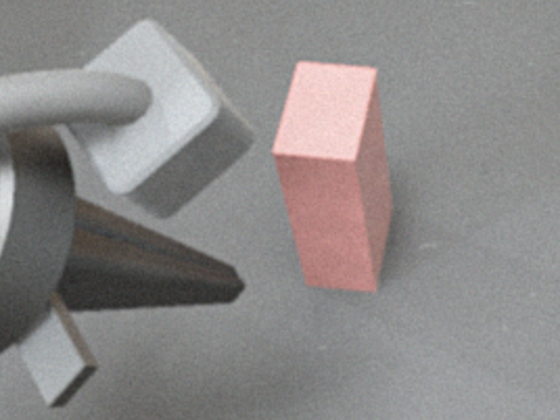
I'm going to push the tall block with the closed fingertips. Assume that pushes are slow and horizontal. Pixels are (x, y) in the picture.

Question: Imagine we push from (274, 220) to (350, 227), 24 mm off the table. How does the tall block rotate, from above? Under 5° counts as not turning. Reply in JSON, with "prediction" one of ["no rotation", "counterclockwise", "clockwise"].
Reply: {"prediction": "counterclockwise"}
